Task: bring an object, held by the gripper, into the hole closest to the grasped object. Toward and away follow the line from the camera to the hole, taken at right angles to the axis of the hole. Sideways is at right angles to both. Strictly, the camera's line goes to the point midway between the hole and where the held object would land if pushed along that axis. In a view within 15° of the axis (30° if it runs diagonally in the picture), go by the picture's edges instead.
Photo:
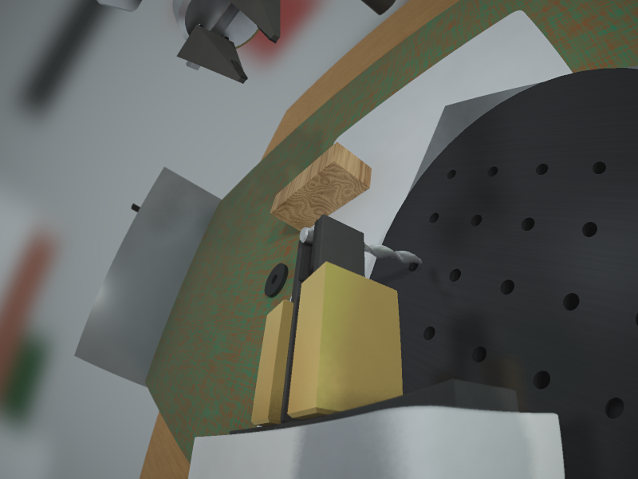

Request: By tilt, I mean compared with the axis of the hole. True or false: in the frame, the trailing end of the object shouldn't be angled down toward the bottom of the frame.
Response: True
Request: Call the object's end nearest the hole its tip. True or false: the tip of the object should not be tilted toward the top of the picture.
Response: True
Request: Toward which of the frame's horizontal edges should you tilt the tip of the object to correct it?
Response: Toward the bottom edge
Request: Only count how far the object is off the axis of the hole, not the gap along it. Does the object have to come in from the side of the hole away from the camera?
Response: No
